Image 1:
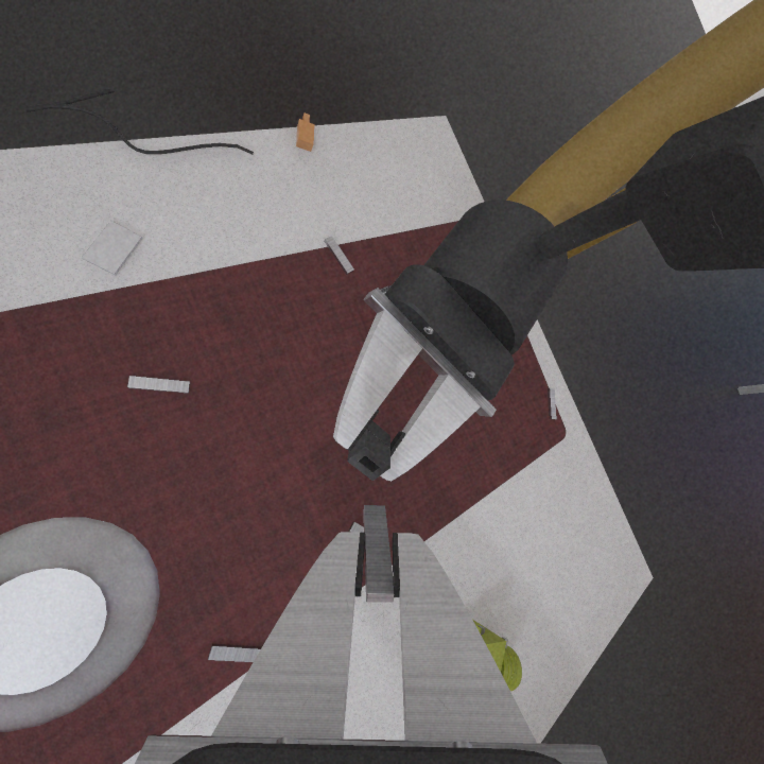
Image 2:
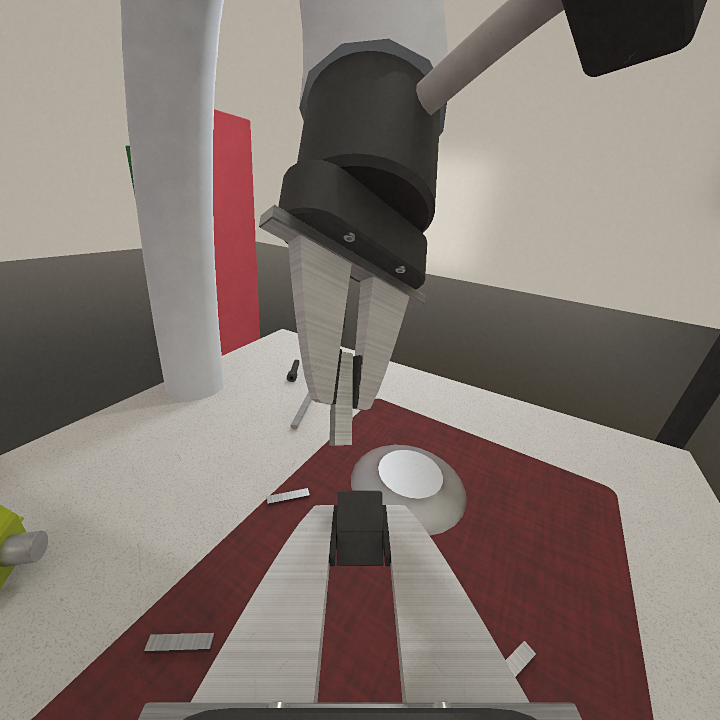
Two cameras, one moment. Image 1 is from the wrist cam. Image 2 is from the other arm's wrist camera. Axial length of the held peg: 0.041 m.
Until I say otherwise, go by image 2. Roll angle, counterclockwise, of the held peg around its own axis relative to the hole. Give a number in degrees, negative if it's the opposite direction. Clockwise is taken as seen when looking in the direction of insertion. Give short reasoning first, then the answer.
Across its tip, its midline runs from x=332, y=445 to x=349, y=445
Matched to the hole, that would run from x=330, y=445 to x=351, y=445
So it's rolled about 39° counterclockwise
So: 39

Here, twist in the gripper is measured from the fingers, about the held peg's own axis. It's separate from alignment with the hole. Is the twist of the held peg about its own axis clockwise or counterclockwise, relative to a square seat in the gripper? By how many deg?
Clockwise, 6°

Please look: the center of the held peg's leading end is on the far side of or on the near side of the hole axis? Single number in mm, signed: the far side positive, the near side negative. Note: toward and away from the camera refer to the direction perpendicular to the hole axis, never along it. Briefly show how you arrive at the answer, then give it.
Image 2: tip at x=340, y=445, hole at x=359, y=491
Image 1: tip at x=374, y=508, hole at x=369, y=464
Let g be the gap along the axis, d the offset away from image 2's camera, and s the offset to the right in image 2
s ≈ -8.2 mm
In image 2 it looks 18.2 mm out along the axis: 1.0 g + 0.05 d = 18.2
In image 1 it looks 3.4 mm across the axis (right is positive): -0.65 d - 0.76 s = 3.4
Solving: g = 18.0 mm, d = 4.4 mm
So: 4.4

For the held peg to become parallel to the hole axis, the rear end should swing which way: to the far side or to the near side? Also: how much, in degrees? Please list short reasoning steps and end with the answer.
Tip at x=340, y=445
30 mm back along its center line: x=341, y=376
If it were straight, that would be at x=341, y=378
The difference has a component of 2.1 px to the near side
At about 0.59 px/mm, that's 2.1 / 0.59 = 3.6 mm
Its rear end leans asin(3.6 / 30) = 7° that way, so its tip points to the far side
So: Far side, 7°

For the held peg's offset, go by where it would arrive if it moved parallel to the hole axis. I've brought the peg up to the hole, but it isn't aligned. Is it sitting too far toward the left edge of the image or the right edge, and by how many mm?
The left edge, 8.2 mm

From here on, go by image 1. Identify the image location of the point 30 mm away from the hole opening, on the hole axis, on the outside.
x=365, y=516

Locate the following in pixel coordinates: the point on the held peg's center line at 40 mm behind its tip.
x=380, y=594

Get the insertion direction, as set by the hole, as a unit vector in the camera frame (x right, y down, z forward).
[0.01, -0.47, 0.88]

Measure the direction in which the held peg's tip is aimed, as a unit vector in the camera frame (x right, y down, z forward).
[-0.07, -0.39, 0.92]

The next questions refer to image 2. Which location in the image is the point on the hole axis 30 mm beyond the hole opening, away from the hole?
x=359, y=416

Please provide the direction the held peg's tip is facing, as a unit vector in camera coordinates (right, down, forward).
[-0.01, 0.98, -0.20]

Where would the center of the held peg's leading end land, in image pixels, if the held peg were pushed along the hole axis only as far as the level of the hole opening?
x=340, y=490

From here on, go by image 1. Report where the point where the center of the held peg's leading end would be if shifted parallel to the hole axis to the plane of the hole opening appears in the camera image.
x=375, y=479

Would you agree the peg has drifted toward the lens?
No

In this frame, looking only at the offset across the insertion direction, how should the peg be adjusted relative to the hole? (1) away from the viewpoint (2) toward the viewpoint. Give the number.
2
